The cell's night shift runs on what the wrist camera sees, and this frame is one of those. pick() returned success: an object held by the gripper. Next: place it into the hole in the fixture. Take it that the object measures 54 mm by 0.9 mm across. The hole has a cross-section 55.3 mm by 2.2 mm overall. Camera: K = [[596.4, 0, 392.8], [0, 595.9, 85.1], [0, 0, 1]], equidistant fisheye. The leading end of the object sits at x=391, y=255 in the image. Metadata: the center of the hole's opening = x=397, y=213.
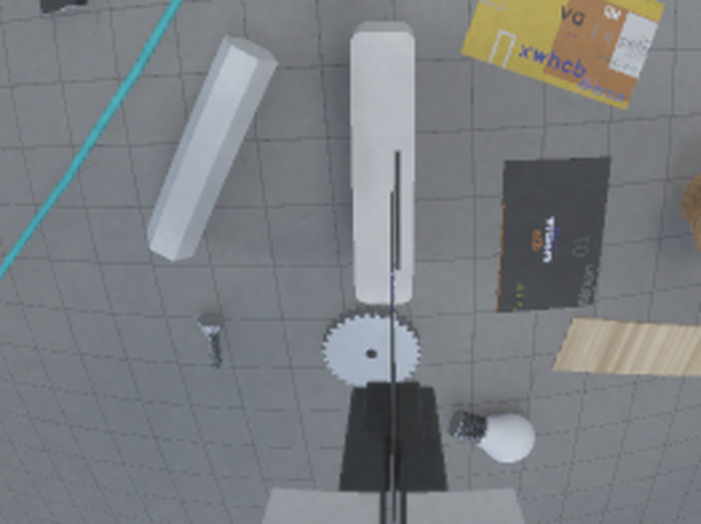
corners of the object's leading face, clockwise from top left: x=390, y=194, x=393, y=194, x=392, y=306, x=390, y=306
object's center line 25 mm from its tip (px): x=392, y=310
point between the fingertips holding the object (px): x=393, y=408

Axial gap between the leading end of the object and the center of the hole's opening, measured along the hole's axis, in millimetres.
Unclear at this size: roughly 39 to 65 mm. A closer look would help.
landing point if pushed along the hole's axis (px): x=391, y=197
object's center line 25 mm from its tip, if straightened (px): x=391, y=294

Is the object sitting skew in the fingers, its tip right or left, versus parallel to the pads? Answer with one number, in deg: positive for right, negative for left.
-0.4

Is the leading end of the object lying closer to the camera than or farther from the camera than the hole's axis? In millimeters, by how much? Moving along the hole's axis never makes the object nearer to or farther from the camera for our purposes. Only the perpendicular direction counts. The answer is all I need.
7.1 mm closer

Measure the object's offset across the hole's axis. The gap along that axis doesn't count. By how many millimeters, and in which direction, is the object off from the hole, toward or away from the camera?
7.1 mm toward the camera

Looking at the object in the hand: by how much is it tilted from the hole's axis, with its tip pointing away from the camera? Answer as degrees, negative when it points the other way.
-13.9

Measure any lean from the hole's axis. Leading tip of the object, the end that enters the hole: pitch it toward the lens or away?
Away
